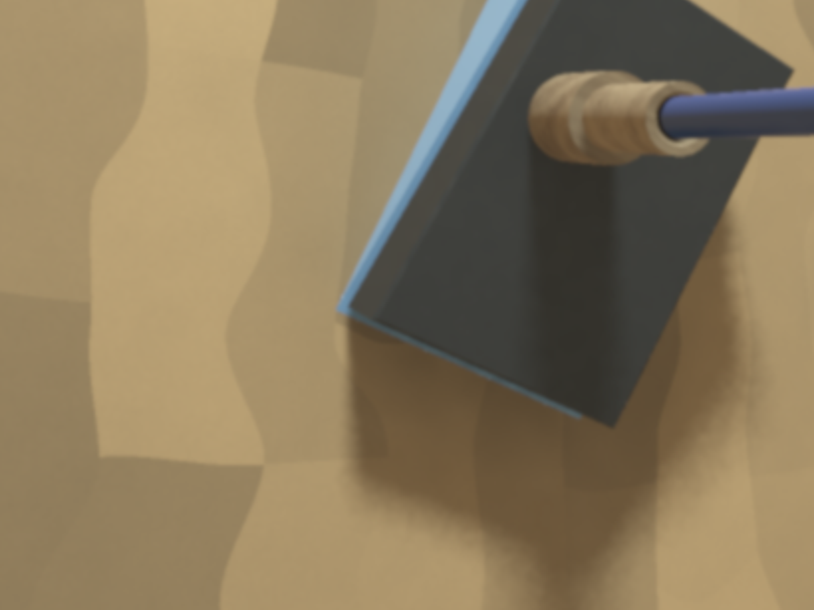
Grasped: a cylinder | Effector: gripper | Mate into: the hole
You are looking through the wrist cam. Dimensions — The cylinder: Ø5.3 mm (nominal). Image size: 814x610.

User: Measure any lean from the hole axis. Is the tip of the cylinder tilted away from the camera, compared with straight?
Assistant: No
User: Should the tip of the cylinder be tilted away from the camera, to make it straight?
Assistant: Yes
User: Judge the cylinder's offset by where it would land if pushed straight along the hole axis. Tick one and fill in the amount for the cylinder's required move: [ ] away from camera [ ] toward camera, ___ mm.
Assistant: Away from camera, 4.6 mm
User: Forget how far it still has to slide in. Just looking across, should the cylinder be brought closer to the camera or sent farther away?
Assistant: farther away
